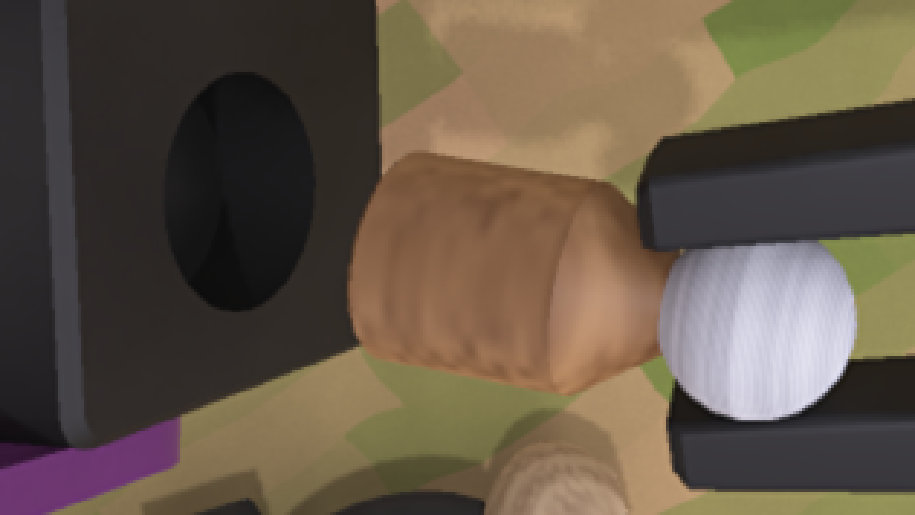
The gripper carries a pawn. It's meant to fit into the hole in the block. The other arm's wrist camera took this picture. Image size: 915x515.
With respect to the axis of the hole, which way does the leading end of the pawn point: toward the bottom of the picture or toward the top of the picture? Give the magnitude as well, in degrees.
up, 8°
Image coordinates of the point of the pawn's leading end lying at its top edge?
[415, 156]
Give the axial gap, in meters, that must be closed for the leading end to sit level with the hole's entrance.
0.0114 m
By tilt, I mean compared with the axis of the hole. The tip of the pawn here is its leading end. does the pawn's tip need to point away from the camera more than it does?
yes
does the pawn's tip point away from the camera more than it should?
no
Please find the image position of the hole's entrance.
[245, 191]
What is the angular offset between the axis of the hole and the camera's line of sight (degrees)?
54°
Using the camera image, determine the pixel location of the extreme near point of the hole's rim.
[163, 186]
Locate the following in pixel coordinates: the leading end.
[398, 254]
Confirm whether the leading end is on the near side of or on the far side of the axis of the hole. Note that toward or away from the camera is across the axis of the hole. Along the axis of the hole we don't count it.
far side
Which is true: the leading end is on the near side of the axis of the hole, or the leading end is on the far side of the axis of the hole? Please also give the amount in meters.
far side, 0.0046 m
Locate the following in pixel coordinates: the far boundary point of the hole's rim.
[314, 195]
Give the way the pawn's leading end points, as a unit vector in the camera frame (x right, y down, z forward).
[-0.97, -0.15, 0.21]
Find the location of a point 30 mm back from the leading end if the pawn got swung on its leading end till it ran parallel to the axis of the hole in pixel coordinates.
[754, 266]
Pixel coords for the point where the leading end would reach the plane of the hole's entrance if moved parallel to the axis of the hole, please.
[276, 249]
